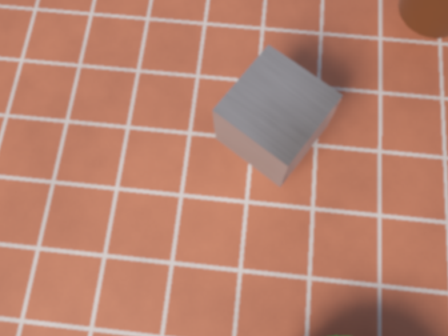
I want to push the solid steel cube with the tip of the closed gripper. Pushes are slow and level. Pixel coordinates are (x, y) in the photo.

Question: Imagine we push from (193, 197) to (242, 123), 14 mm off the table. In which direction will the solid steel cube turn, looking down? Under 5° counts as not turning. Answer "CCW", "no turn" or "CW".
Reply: CW
